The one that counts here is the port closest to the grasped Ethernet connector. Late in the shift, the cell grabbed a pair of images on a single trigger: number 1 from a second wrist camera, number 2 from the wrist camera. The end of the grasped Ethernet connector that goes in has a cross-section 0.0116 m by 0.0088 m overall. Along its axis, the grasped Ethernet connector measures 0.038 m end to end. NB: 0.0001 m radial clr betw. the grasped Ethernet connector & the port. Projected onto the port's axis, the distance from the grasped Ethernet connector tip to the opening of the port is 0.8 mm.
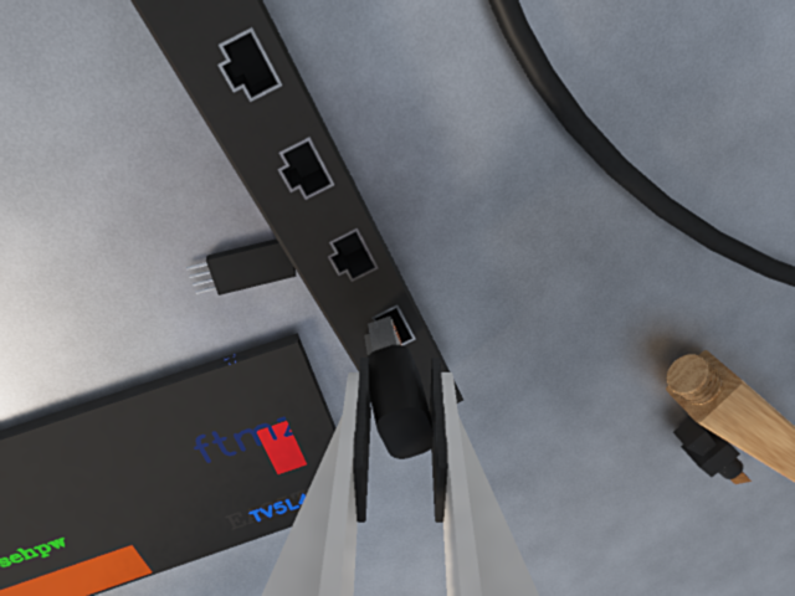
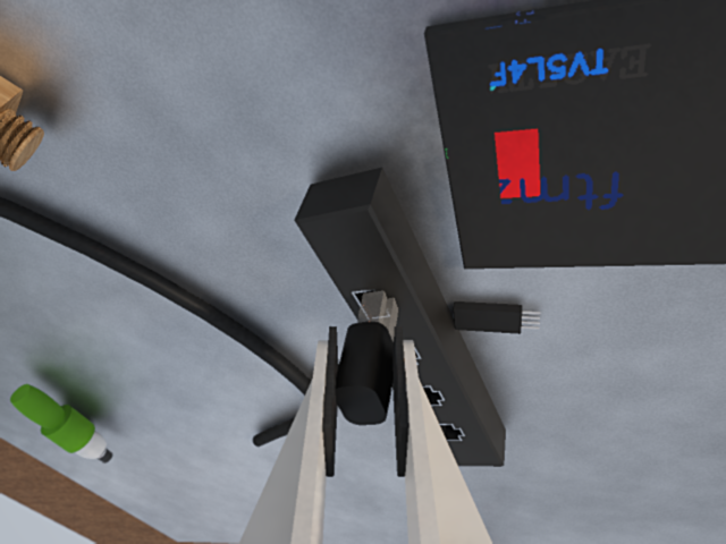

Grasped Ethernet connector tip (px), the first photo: (385,334)
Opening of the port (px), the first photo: (394,328)
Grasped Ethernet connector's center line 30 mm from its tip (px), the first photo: (401,409)
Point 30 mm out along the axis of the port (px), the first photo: (419,391)
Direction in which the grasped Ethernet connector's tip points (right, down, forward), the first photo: [-0.15, -0.57, 0.81]
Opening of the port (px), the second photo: (371,304)
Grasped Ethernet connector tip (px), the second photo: (379,305)
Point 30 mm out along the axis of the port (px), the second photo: (349,385)
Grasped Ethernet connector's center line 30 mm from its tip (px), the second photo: (364,382)
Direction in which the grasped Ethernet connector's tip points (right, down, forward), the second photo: [0.15, -0.66, 0.74]
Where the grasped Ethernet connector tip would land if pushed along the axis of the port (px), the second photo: (379,303)
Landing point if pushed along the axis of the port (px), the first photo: (384,333)
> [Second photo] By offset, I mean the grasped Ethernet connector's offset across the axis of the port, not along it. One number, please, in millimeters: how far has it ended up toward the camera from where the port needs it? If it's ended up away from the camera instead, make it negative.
+1.6 mm
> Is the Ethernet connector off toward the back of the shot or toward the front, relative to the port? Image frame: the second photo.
Toward the front
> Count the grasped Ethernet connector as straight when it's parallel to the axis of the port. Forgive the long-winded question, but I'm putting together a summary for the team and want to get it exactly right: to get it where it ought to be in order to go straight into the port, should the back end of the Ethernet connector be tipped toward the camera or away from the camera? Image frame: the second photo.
Away
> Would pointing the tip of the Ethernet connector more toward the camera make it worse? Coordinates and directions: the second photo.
No
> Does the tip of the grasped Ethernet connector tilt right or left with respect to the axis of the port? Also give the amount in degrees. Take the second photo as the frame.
Left, 3 degrees
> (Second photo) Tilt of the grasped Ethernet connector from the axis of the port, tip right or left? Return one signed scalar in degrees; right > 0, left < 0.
-3
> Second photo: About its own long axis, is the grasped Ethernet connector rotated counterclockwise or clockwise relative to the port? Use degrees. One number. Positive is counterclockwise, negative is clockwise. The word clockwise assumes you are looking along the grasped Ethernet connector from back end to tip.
-5
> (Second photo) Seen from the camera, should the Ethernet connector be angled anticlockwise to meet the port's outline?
Yes
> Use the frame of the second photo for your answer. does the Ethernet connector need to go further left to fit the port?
yes
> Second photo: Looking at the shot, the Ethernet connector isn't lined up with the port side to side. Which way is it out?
Right
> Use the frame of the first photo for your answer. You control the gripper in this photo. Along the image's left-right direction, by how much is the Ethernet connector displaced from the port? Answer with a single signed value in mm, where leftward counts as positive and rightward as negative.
+2.9 mm
